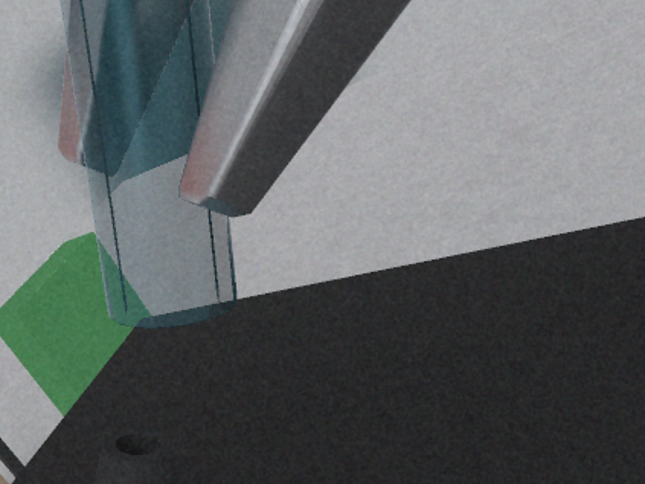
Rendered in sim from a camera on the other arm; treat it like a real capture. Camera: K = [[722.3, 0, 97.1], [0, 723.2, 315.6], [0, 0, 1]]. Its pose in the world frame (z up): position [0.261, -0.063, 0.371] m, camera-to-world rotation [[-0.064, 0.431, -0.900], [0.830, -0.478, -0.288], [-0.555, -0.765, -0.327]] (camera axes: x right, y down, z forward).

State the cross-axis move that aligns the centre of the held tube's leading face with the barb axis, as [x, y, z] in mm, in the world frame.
[4.7, -2.9, 2.7]

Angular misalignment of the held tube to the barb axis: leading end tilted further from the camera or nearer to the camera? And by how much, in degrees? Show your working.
If it were straight, the held tube would be seen about 74° from end-on
It's seen about 72° from end-on
Its rear end leans 74 - 72 = 2° nearer to the camera, so its leading end points further from the camera
=> 2° further

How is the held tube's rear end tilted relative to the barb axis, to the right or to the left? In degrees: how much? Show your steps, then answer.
Leading end at (172, 306)
30 mm back along its center line: (140, 50)
If it were straight, that would be at (180, 47)
The difference has a component of 40.8 px to the left
At about 9.06 px/mm, that's 40.8 / 9.06 = 4.5 mm
Its rear end leans asin(4.5 / 30) = 9° that way, so its leading end points to the right
=> 9° left

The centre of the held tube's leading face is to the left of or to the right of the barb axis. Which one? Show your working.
Leading end at (172, 306), barb at (137, 444)
Gap along the axis ≈ 16.4 mm
Pushed straight on, it lands at (168, 428)
Its miss has a component of 30.4 px to the right
Scale that way ≈ 7.9 px/mm
Offset = 30.4 / 7.9 = 3.8 mm
=> Right

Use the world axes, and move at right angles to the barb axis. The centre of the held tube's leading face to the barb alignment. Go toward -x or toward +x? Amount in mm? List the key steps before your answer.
Move to the right ≈ -3.8 mm, along [0.02, 0.84, -0.55]
Move further from the camera ≈ -4.9 mm, along [-0.99, -0.06, -0.13]
x: -3.8 × 0.02 + -4.9 × -0.99 = 4.8 mm
=> 4.8 mm +x

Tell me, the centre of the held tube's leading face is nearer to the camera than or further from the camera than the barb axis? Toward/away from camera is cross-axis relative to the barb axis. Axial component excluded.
Further

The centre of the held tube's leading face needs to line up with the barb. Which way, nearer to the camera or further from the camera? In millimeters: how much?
4.9 mm nearer

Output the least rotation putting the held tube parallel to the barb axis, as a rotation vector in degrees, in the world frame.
[-9, -2, 0]
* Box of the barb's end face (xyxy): [102, 428, 172, 461]
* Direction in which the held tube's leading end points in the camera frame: [0.15, 0.94, 0.30]
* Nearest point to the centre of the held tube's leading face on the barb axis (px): (140, 317)
